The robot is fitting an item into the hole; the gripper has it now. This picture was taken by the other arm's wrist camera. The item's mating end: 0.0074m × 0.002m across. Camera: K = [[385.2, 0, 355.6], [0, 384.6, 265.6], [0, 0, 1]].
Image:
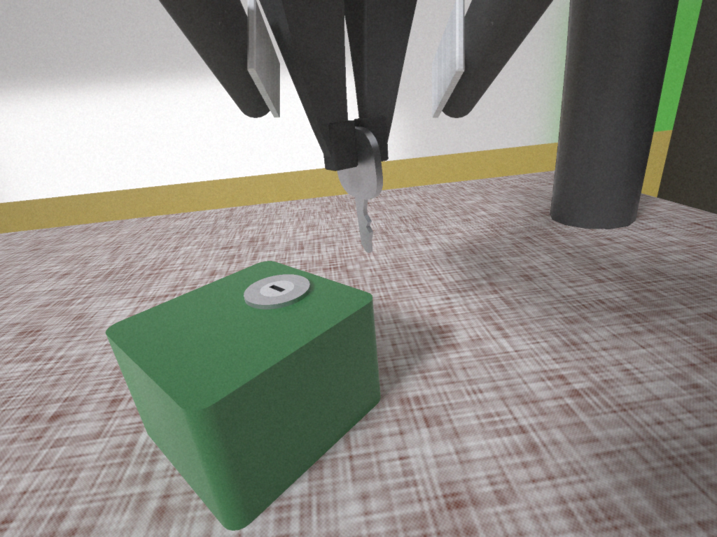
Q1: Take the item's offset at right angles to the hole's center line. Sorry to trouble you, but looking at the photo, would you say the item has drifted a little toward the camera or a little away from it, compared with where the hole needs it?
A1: away
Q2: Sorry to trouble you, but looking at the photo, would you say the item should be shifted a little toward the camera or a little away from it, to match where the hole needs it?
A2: toward
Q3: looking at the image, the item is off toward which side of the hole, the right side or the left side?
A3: the right side
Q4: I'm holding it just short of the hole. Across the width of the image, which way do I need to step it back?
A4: To the left.
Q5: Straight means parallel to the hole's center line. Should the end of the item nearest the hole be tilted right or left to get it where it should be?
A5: left
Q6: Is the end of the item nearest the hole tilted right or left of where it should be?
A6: right
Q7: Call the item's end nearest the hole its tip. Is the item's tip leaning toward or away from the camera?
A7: It's leaning away from the camera.
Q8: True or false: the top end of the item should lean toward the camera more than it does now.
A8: False
